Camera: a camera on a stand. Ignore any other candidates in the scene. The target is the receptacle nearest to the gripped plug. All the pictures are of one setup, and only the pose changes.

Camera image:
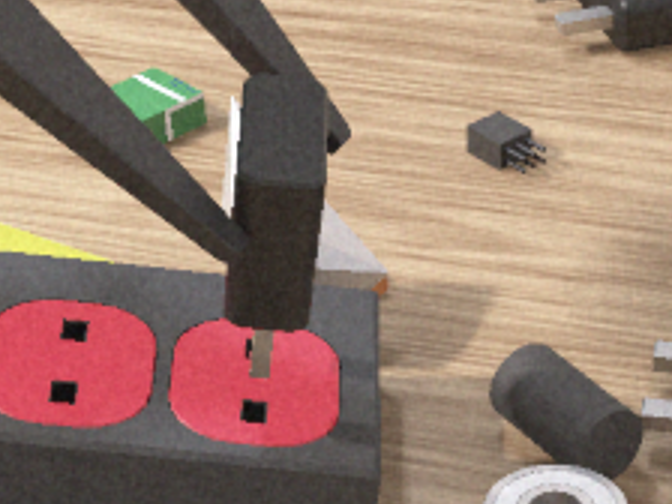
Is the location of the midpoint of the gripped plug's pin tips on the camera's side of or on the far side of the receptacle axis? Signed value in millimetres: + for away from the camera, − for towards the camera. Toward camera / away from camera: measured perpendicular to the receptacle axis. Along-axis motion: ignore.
-0.1

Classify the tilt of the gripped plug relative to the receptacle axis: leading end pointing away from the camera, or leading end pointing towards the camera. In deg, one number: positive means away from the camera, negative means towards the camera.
0
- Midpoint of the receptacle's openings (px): (256, 379)

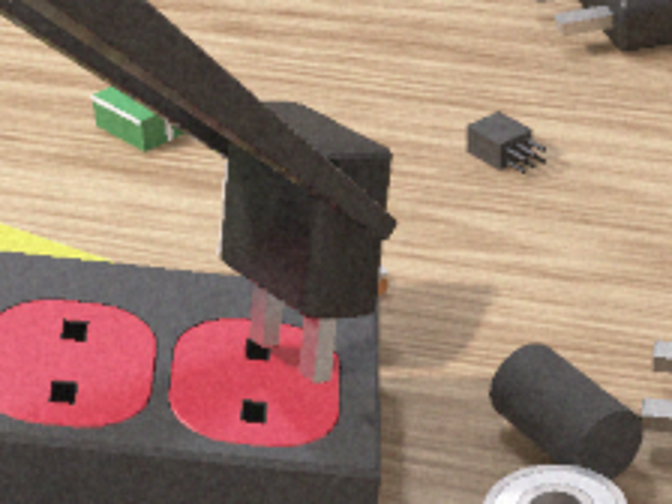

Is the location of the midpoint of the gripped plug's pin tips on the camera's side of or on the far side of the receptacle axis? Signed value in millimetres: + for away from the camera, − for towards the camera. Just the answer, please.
+1.0

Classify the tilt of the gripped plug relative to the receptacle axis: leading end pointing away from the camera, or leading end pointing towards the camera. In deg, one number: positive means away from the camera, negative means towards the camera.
-16
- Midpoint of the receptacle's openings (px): (256, 379)

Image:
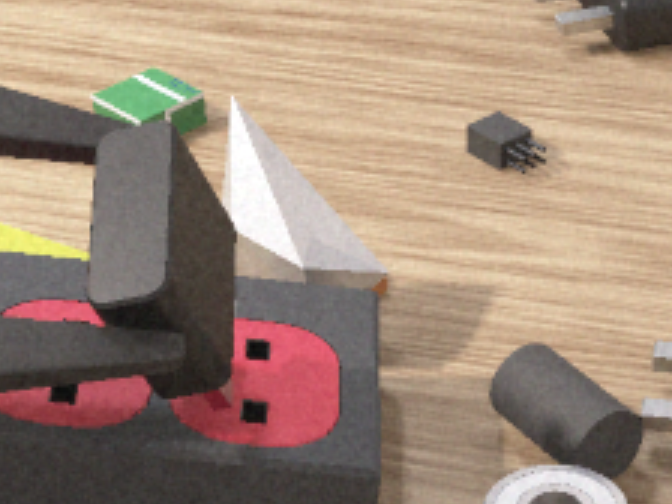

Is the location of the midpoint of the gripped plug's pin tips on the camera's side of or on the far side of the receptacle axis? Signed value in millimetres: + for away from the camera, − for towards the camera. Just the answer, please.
-0.4

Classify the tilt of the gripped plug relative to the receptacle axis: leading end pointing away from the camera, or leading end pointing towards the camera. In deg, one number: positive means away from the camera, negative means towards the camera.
+22
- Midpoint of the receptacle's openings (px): (256, 379)

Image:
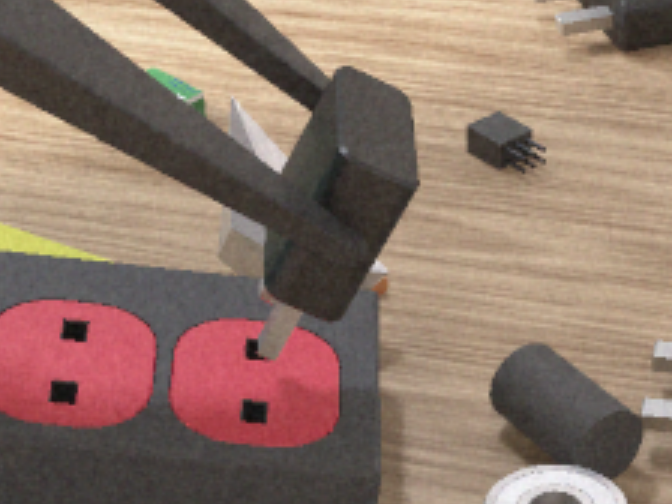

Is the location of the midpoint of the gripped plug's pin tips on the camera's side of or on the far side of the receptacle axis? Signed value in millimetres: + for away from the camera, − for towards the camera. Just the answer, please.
-2.9

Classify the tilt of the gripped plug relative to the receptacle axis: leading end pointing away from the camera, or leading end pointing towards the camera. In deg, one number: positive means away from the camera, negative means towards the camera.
-5
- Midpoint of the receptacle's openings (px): (256, 379)

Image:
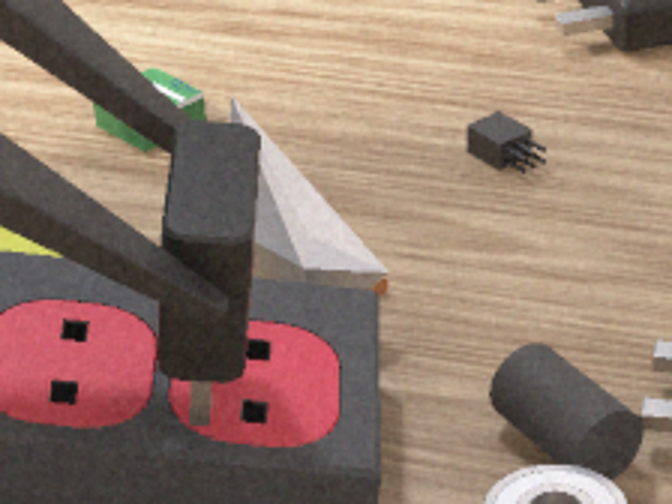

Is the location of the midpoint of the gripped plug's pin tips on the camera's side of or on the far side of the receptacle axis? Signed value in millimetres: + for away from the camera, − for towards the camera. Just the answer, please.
-8.1

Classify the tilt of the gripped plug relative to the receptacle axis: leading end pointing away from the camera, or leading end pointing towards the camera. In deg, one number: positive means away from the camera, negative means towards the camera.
+1
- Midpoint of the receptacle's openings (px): (256, 379)

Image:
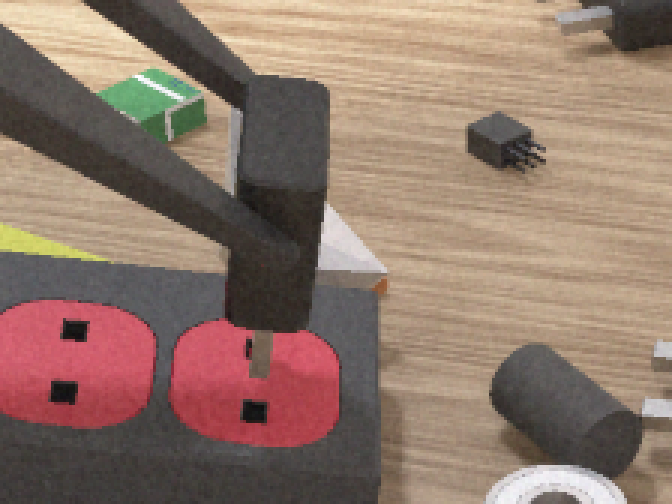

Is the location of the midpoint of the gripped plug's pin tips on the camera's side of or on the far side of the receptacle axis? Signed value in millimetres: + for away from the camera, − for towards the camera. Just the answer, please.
0.0

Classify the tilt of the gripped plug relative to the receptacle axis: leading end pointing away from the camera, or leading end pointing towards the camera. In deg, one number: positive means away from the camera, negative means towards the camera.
0
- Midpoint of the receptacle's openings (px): (256, 379)

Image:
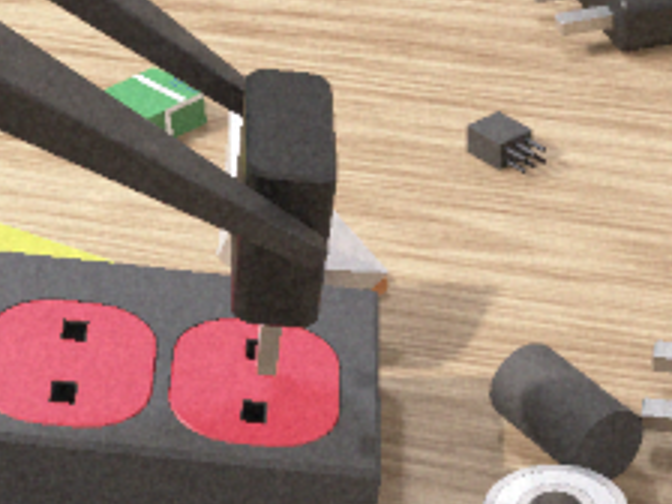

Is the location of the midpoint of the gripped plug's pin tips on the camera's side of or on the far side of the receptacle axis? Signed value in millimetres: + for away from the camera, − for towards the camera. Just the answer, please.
-3.2

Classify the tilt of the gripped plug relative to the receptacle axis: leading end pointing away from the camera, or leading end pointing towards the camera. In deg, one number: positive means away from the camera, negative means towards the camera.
-1
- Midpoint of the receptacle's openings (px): (256, 379)

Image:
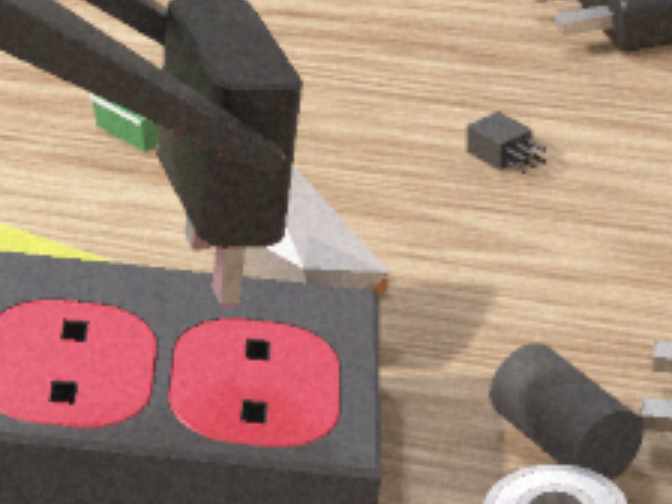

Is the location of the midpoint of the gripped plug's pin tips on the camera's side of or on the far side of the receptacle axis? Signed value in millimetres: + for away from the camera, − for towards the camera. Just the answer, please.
-0.2

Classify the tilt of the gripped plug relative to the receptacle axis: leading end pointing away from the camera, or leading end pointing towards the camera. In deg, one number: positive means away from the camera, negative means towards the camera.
-4
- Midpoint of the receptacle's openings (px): (256, 379)
